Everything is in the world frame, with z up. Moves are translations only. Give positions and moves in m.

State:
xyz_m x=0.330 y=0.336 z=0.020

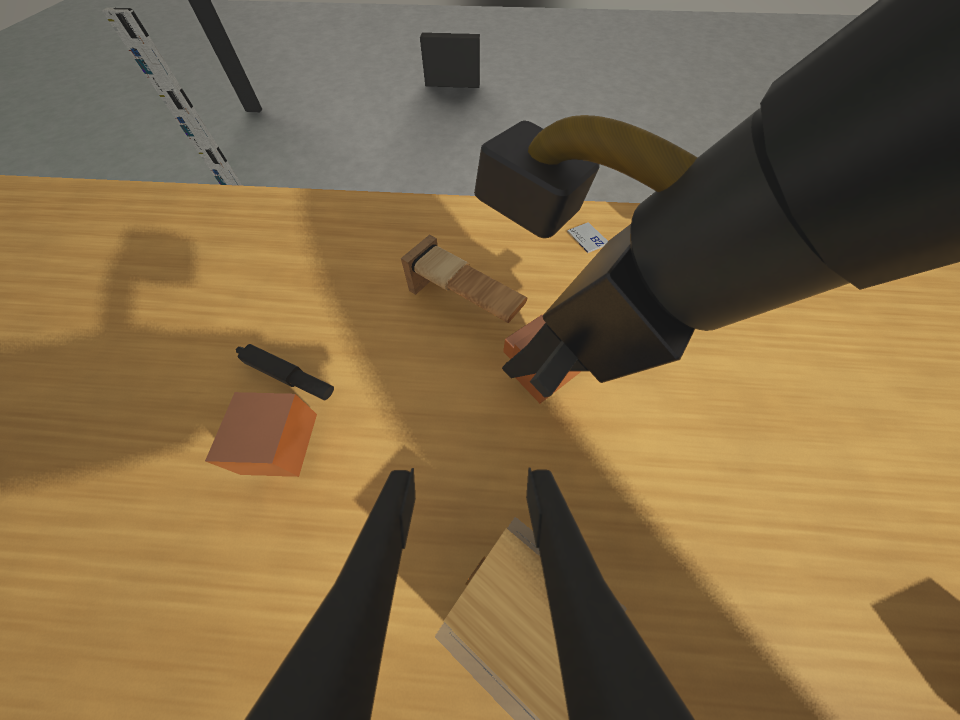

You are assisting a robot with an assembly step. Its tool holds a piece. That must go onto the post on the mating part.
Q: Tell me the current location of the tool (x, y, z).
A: x=0.330 y=0.336 z=0.020
